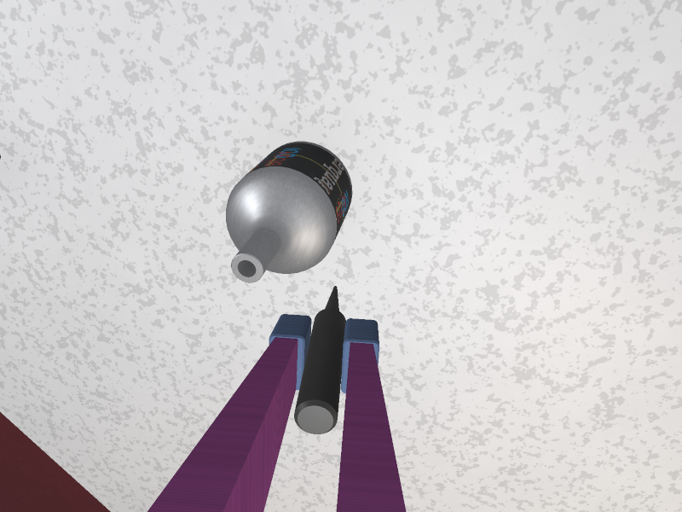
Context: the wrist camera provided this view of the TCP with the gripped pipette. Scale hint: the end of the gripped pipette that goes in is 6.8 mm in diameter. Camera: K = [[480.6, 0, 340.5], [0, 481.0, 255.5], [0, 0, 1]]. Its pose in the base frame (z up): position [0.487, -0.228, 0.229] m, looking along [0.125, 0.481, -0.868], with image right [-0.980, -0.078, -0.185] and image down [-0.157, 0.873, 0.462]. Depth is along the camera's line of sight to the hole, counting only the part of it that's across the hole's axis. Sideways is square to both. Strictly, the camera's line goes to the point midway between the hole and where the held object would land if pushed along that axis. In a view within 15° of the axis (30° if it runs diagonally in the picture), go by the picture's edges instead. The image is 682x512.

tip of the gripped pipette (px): [335, 287]
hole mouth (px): [246, 268]
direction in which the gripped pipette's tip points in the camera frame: [0.06, -0.38, 0.92]
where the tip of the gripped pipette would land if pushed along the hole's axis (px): [340, 273]
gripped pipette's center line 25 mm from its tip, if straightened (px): [321, 325]
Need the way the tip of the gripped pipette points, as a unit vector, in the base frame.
[0.12, 0.10, -0.99]
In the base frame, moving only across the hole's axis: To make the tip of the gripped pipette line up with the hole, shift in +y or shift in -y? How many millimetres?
+y, 5 mm
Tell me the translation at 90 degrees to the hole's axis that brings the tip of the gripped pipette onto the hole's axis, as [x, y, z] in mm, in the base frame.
[40.4, 5.2, 0.0]
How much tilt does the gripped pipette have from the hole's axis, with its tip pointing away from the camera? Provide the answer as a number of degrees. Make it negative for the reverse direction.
8.2
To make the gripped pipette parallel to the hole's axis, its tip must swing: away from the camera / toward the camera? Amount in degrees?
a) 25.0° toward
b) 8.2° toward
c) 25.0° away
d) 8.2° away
b
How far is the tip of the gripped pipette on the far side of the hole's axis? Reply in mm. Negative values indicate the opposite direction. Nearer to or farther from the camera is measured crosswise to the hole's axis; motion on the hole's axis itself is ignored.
-20
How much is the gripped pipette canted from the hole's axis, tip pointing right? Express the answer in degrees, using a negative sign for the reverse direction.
-4.0
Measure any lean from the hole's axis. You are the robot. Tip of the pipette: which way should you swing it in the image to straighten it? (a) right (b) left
a
